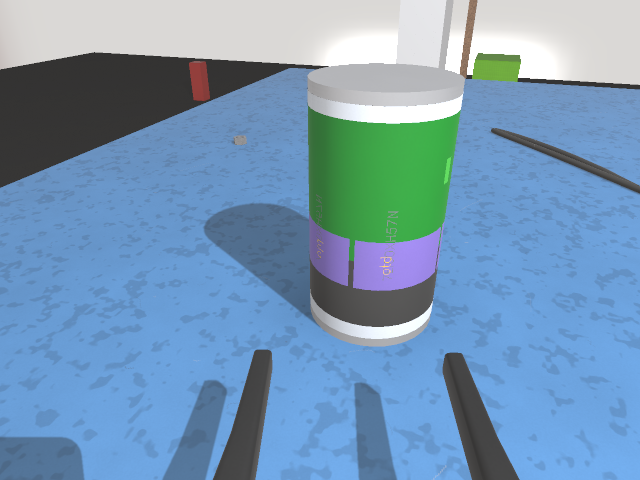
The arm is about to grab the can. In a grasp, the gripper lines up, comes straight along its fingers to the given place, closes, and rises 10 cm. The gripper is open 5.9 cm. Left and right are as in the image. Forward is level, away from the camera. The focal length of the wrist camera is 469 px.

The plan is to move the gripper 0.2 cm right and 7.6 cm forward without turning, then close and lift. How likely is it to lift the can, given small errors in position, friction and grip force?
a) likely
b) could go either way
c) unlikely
c

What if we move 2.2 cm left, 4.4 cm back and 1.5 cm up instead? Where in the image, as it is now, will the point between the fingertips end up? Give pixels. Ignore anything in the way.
(284, 442)

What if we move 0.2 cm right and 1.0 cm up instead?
(364, 338)

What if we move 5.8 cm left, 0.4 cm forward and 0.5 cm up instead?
(189, 340)
